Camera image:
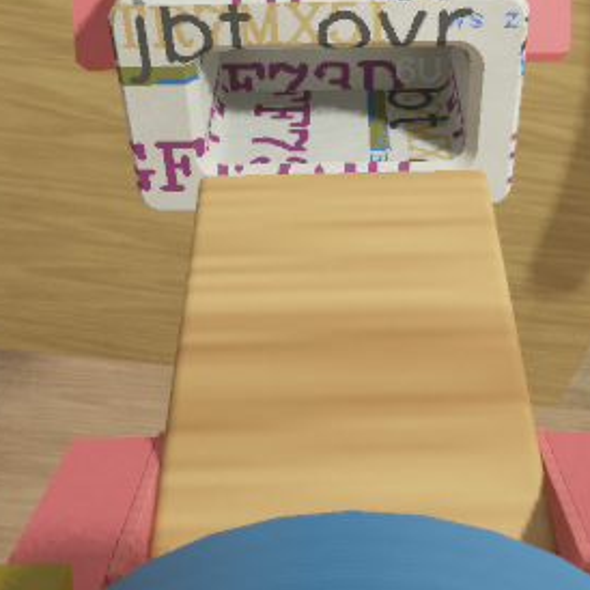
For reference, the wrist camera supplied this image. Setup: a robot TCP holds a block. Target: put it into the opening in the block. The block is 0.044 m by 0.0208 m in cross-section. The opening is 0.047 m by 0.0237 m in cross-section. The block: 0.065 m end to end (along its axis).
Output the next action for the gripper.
Swing the block's back end 7 degrees toward the camera, pivoting on its leading end. Move the block 1.3 mm left and 6.0 mm toward the camera. Then slide it straight in.
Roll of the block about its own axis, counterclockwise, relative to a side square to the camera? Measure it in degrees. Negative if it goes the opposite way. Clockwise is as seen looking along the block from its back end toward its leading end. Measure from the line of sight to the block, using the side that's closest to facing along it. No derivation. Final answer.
0
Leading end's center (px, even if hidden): (343, 216)
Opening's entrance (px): (334, 113)
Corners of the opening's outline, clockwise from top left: (193, 56), (473, 50), (465, 166), (207, 171)
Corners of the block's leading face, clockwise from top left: (204, 176), (481, 169), (471, 253), (217, 259)
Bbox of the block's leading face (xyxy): [204, 169, 481, 259]
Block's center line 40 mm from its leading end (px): (349, 440)
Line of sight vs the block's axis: 46 degrees
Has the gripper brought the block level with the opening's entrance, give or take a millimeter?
No
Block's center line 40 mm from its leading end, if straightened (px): (346, 415)
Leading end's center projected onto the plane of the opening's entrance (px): (342, 142)
